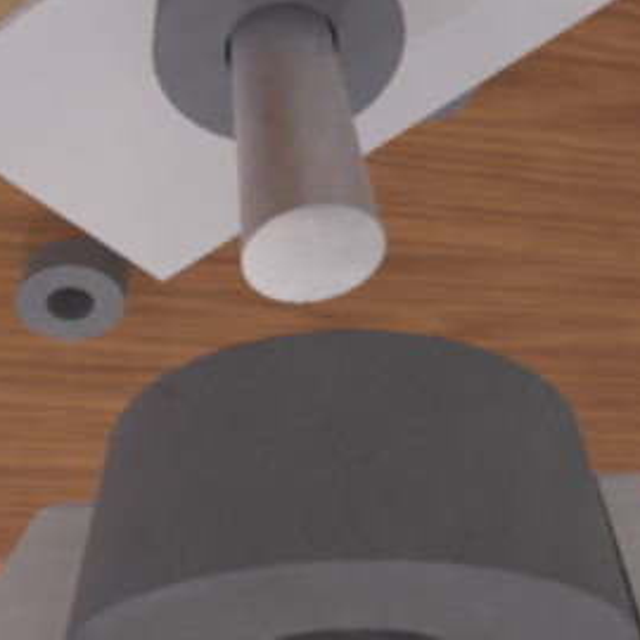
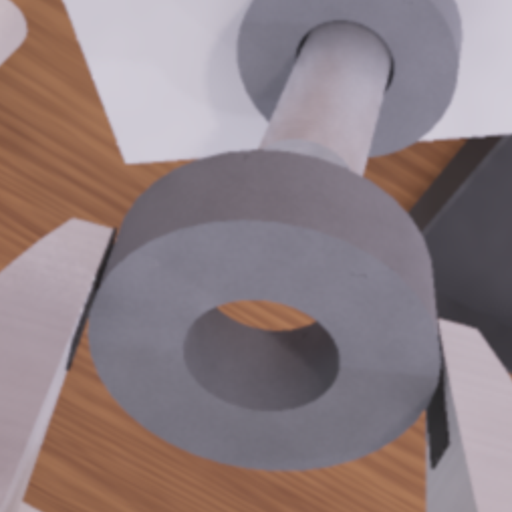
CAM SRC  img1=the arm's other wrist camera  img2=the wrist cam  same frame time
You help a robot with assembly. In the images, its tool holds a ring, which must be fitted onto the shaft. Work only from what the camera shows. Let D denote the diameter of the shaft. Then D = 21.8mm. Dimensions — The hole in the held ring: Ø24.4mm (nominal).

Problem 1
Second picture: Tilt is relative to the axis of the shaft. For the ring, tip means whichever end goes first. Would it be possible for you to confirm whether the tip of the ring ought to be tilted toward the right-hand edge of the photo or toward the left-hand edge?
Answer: It ought to be tilted toward the right-hand edge.
